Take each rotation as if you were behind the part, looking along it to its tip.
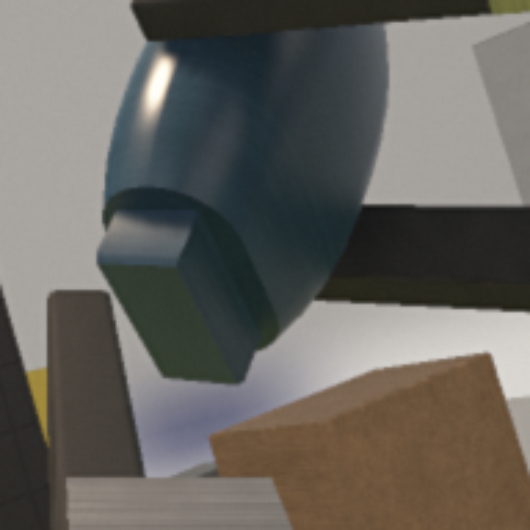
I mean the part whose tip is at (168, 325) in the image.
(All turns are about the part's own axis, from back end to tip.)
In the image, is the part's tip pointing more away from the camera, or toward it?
toward
